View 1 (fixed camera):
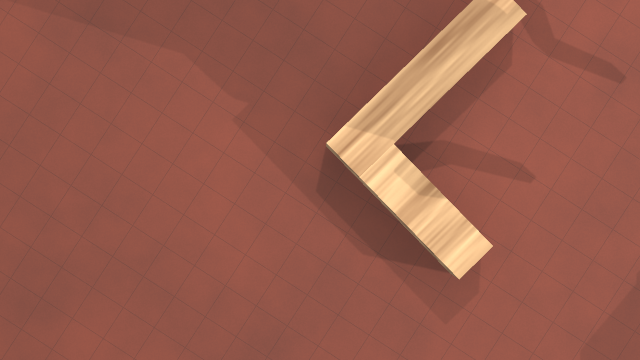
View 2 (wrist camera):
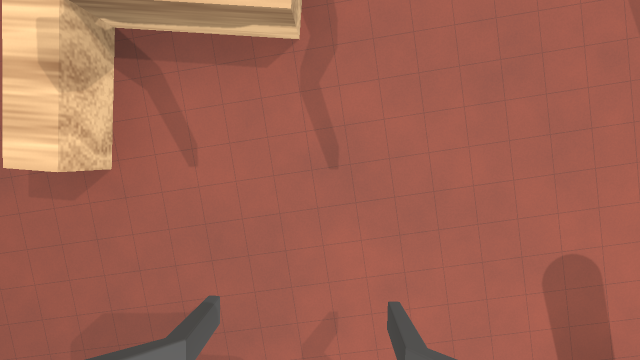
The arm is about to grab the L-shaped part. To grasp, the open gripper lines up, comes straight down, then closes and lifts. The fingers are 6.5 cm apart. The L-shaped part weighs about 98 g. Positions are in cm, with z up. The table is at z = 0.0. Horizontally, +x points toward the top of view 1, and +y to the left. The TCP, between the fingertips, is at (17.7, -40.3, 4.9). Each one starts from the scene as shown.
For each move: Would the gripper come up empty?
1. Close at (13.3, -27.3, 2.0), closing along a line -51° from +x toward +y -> No.
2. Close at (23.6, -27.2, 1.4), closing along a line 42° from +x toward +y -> No.
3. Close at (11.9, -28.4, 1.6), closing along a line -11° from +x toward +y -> Yes.
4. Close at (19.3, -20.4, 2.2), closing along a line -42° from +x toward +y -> Yes.
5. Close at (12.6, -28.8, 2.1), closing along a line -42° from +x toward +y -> No.
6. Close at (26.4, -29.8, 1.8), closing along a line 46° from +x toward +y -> No.
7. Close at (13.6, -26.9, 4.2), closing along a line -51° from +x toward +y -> Yes.
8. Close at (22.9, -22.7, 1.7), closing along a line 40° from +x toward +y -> Yes.
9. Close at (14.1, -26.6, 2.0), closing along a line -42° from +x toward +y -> No.
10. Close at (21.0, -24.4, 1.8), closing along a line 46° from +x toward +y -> No.
